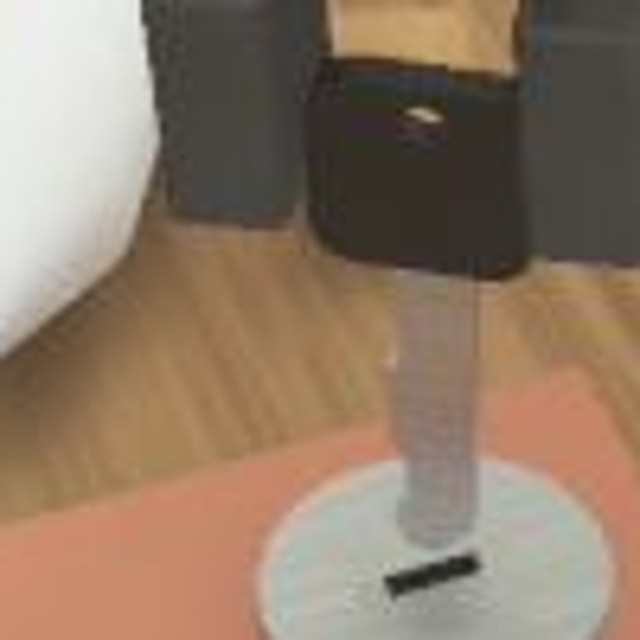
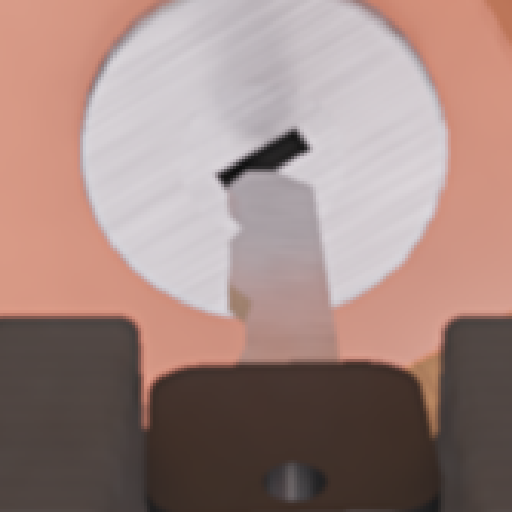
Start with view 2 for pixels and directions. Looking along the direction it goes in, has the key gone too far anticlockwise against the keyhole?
No

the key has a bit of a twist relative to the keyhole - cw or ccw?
cw

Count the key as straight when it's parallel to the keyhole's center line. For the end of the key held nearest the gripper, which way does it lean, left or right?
right
